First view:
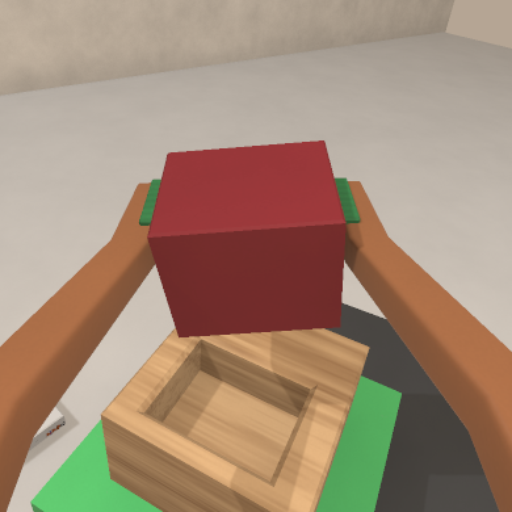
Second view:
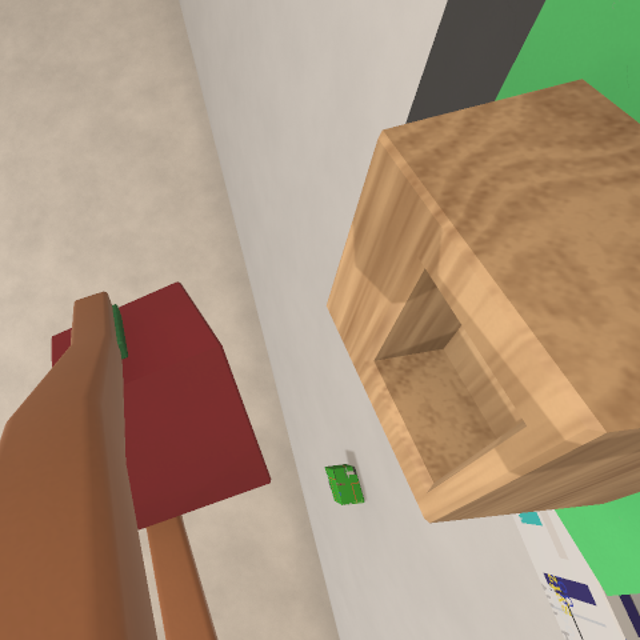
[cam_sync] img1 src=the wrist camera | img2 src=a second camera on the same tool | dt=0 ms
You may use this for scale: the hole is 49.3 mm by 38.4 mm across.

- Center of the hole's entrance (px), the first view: [231, 397]
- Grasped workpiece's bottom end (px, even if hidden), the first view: [257, 285]
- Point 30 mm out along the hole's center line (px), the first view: [236, 341]
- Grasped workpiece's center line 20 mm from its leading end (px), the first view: [252, 242]
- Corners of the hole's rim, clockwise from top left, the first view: [201, 335], [311, 386], [270, 478], [144, 409]
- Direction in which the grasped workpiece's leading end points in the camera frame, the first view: [0.08, 0.78, 0.62]
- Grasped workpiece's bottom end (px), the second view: [224, 376]
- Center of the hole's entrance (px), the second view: [422, 383]
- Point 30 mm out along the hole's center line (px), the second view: [298, 403]
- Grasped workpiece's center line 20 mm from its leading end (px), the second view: [158, 402]
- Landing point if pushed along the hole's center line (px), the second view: [404, 345]
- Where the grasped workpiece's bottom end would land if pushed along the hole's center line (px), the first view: [247, 376]
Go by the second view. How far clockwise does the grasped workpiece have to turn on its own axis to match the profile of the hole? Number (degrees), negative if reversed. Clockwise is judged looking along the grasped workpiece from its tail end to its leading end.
27
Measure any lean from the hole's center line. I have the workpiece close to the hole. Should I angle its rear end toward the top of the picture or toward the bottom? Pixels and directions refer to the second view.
Top
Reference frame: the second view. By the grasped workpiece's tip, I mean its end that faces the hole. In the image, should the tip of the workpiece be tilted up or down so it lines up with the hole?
down
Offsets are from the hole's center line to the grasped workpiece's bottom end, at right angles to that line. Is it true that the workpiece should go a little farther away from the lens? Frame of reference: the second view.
No
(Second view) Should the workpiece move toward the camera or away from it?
toward
